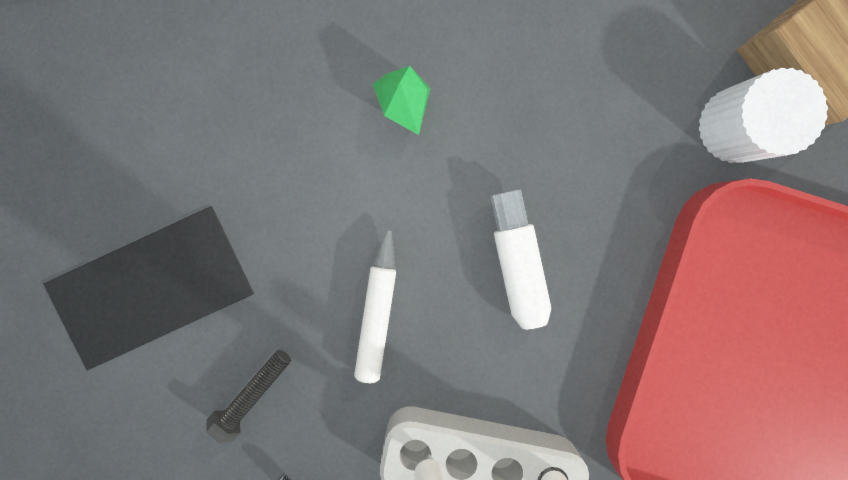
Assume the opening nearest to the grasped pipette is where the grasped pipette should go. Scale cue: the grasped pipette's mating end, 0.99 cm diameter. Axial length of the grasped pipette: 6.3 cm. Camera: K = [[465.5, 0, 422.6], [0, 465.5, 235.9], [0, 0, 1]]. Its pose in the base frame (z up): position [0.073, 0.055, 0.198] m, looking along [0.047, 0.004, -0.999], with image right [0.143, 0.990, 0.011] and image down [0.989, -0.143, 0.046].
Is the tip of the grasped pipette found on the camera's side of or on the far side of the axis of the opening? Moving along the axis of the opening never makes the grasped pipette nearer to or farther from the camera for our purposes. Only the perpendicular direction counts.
Camera's side

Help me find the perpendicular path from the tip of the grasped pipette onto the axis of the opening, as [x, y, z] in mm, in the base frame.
[0.1, -4.1, 0.0]

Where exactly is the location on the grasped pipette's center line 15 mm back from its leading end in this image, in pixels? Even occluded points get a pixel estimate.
[428, 472]

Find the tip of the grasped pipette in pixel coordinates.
[425, 453]

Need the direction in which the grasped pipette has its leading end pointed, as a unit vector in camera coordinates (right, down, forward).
[-0.07, 0.02, 1.00]

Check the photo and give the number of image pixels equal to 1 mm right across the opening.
2.5

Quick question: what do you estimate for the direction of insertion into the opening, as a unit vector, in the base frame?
[0.00, 0.00, -1.00]

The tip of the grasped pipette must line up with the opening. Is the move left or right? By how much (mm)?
Left, 4.0 mm

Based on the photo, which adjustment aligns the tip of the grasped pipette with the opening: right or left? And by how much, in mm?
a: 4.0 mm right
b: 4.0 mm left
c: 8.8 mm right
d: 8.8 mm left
b

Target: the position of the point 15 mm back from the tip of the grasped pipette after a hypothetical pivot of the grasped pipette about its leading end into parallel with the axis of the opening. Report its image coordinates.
[426, 474]

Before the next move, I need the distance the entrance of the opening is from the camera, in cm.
20.6 cm

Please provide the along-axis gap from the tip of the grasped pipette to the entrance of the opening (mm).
0.2 mm

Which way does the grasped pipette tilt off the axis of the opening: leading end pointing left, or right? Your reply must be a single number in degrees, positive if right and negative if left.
-4

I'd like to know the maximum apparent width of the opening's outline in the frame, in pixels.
32 px

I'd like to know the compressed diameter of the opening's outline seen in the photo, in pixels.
31 px

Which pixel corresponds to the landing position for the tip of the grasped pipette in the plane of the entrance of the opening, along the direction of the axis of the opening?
[425, 453]

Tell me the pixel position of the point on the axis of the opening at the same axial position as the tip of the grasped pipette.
[415, 455]

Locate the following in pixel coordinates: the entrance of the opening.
[415, 455]
